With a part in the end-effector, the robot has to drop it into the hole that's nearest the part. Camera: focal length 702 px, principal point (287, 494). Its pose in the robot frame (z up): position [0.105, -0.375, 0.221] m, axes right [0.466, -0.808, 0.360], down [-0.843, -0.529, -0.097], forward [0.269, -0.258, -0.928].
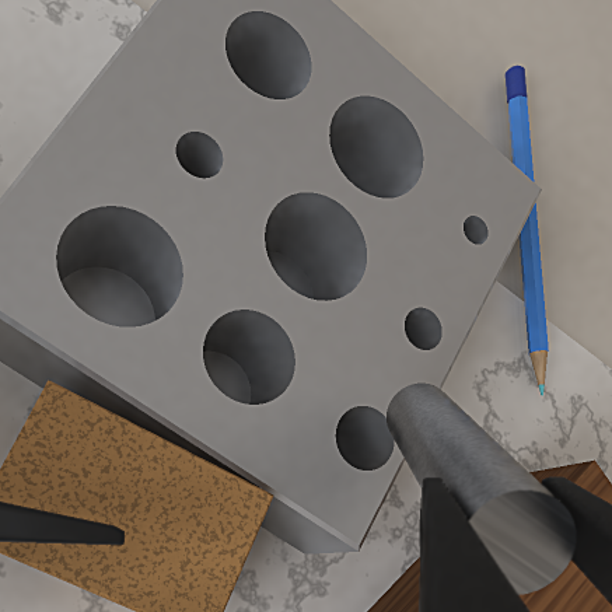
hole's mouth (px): (365, 438)
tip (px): (419, 416)
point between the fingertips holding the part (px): (488, 499)
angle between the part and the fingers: 0°
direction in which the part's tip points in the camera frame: [0.00, -0.34, 0.94]
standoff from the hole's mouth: 22.3 mm
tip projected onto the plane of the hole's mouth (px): (378, 431)
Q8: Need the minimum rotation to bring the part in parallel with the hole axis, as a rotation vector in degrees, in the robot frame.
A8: [4, 33, 0]
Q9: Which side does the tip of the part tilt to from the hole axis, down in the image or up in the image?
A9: up
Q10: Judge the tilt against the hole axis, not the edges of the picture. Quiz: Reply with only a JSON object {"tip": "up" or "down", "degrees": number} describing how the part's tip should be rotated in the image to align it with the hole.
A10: {"tip": "down", "degrees": 17}
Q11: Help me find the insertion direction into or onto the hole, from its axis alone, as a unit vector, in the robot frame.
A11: [0.00, 0.00, -1.00]
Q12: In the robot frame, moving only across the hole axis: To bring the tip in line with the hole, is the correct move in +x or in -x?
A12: -x
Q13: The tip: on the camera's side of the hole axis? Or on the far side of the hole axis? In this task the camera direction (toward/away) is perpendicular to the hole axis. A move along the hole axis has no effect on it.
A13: far side
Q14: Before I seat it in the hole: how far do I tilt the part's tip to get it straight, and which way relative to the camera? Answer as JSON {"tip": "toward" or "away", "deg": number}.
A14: {"tip": "toward", "deg": 29}
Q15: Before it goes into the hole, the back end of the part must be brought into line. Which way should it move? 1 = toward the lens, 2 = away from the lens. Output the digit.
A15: 2
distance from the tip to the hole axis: 4.9 mm
